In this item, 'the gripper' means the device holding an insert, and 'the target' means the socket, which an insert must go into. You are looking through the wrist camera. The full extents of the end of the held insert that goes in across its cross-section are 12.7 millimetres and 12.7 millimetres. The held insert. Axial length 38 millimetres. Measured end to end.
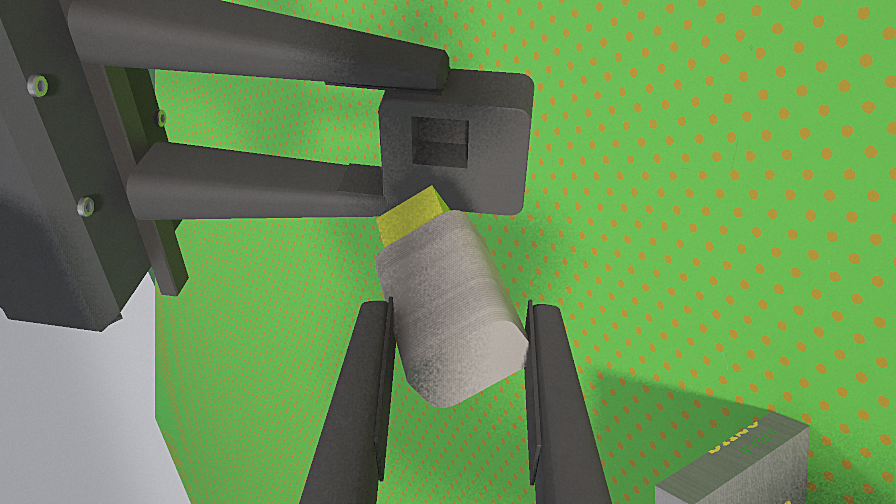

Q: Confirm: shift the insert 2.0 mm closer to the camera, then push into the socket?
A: No. That move goes the wrong way. Tilt the insert's tail end 21° left and 5° farther from the camera, pivoting on its tip. Twist it 28° clockwise, as seen from its tail end. Move the insert 2.0 mm farther from the camera. Then push it straight in.
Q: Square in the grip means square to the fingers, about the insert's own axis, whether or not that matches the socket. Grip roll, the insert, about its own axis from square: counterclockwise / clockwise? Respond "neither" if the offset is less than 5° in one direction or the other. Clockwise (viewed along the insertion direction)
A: counterclockwise
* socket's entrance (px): (439, 142)
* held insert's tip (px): (419, 220)
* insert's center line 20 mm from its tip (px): (444, 290)
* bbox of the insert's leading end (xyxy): [377, 185, 459, 253]
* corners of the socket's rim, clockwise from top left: (411, 116), (468, 120), (467, 168), (412, 163)
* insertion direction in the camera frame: [0.13, -0.66, 0.74]
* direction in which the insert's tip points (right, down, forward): [-0.25, -0.65, 0.72]
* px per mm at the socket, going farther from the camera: 3.6
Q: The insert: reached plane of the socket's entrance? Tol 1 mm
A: no
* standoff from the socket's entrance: 30.6 mm
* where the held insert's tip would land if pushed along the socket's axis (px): (440, 135)
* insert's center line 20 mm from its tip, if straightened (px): (401, 292)
